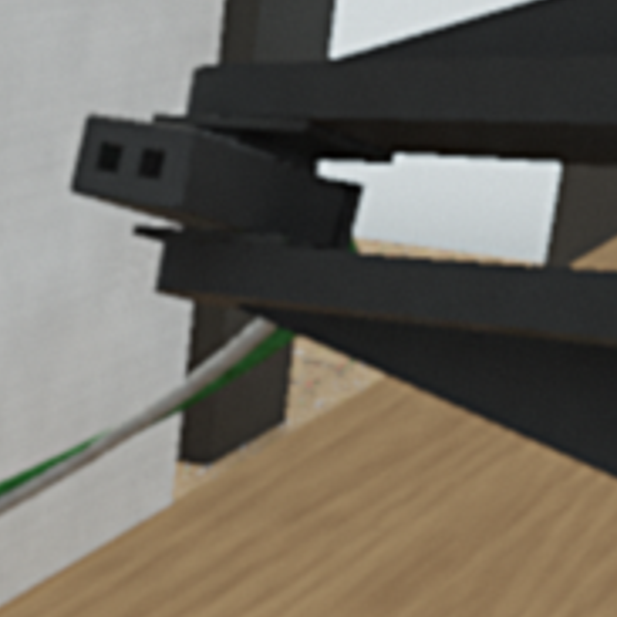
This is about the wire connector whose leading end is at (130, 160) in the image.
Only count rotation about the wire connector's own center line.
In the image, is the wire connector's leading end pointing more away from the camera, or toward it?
Toward

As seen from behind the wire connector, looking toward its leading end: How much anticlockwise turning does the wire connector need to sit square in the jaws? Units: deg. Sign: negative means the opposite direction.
-5
